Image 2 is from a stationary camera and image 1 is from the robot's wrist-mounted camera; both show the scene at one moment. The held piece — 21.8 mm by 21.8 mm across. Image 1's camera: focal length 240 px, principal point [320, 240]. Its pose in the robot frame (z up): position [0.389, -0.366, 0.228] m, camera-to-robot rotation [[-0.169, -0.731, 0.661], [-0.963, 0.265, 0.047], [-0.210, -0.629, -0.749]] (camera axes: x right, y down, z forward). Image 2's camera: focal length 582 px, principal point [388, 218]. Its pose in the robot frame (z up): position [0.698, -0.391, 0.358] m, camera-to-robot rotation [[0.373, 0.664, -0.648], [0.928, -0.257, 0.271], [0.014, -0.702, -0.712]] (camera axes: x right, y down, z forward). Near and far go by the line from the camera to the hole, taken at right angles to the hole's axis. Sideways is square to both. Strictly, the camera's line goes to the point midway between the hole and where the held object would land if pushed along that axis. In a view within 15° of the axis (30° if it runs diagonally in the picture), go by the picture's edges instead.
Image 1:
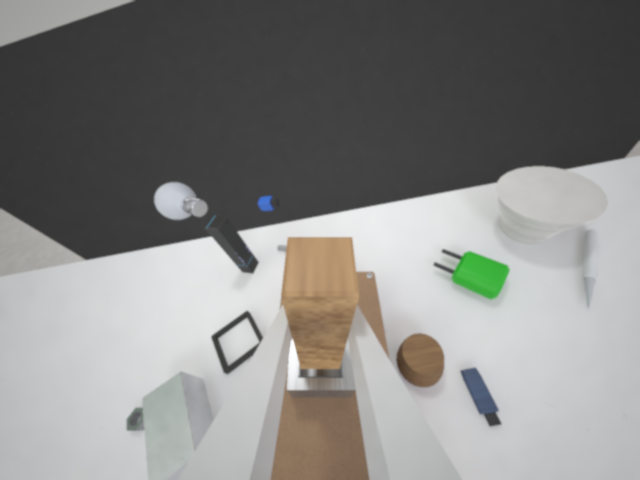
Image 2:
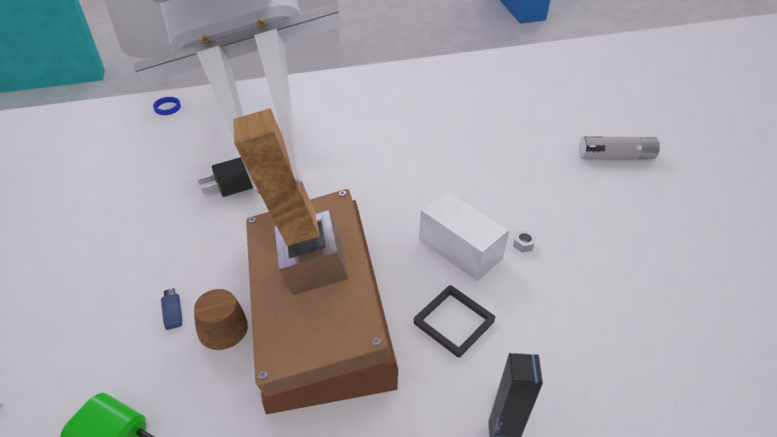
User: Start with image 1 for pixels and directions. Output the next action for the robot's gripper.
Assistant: It's lined up and straight, so slide it straight in.
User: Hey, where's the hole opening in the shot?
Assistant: [321, 353]
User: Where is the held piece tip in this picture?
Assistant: [319, 348]
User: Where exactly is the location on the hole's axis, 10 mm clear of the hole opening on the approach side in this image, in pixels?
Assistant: [321, 348]
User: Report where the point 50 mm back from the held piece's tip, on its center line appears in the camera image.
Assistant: [319, 314]
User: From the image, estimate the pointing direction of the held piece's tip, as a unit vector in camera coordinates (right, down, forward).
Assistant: [0.00, 0.64, 0.77]
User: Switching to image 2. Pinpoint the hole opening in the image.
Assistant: [304, 238]
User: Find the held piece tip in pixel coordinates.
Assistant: [301, 230]
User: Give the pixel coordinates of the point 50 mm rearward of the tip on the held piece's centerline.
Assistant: [276, 175]
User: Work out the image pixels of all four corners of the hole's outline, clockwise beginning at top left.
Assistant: [285, 230], [320, 220], [325, 247], [288, 257]
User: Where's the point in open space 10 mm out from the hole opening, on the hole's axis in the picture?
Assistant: [300, 228]
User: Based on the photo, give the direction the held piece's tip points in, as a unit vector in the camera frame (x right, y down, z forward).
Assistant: [0.19, 0.66, 0.73]
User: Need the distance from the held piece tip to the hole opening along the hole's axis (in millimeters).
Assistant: 8.6 mm
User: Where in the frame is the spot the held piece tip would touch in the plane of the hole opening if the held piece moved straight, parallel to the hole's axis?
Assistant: [305, 238]
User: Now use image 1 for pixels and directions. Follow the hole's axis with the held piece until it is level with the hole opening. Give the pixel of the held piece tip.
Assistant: [319, 352]
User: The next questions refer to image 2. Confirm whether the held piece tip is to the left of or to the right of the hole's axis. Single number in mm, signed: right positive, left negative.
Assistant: 0.6
